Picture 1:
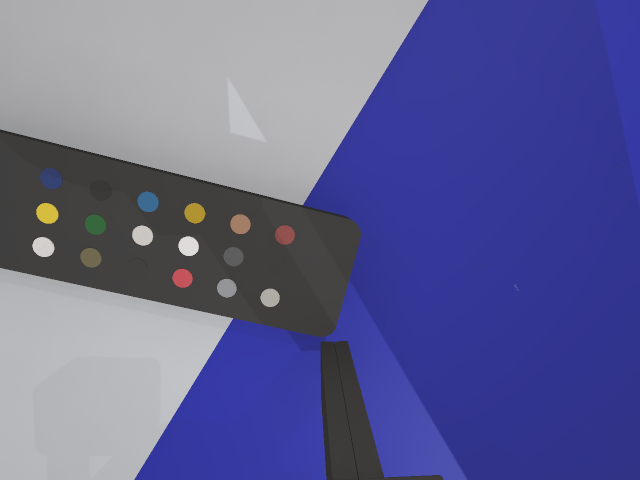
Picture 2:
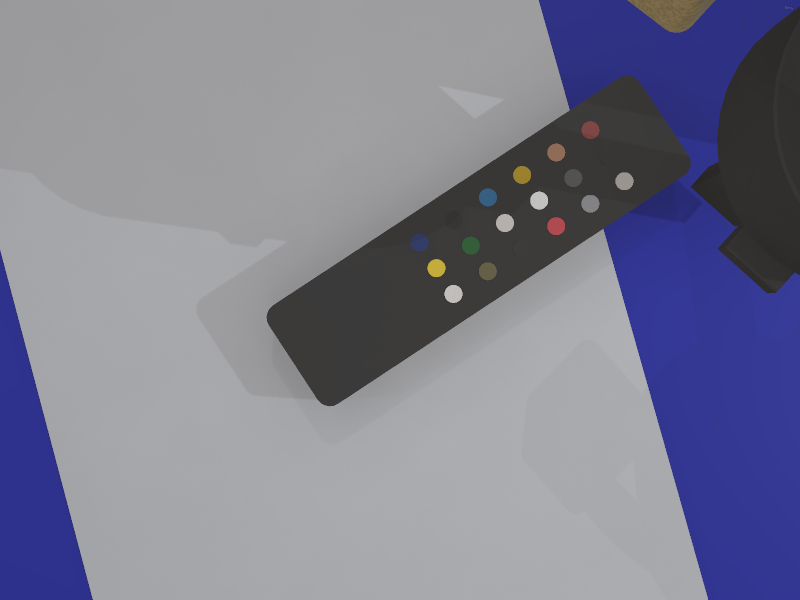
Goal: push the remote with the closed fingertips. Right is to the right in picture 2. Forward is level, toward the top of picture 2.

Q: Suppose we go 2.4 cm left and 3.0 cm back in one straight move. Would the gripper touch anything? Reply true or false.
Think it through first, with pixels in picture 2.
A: Path of the gripper's tip: [721, 196] to [662, 272]
Height above the table: 1.0 cm to 1.0 cm
Nothing is in the way.
Answer: false
